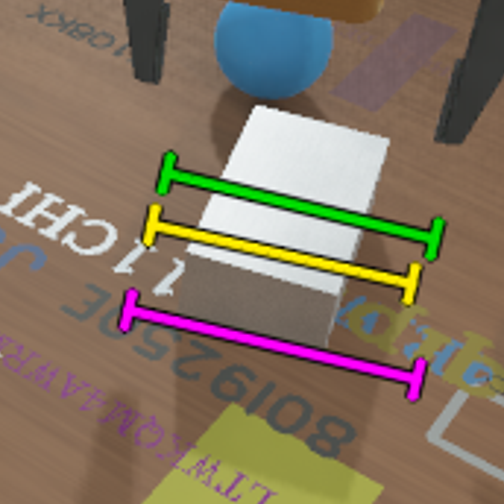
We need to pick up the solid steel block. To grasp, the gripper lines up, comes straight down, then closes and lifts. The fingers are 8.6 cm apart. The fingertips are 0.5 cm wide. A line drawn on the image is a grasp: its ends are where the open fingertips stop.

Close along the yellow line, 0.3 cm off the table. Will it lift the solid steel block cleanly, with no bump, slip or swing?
Yes.
